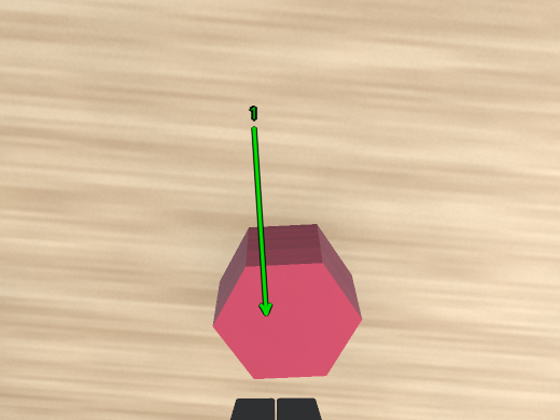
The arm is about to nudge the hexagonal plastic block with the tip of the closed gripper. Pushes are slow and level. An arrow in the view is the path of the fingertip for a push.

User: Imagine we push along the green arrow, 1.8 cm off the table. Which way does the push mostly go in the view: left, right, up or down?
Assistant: down

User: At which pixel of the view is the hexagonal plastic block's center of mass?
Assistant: (286, 299)

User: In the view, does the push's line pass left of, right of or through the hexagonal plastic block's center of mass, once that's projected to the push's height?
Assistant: Left of it

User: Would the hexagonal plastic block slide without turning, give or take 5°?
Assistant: No.
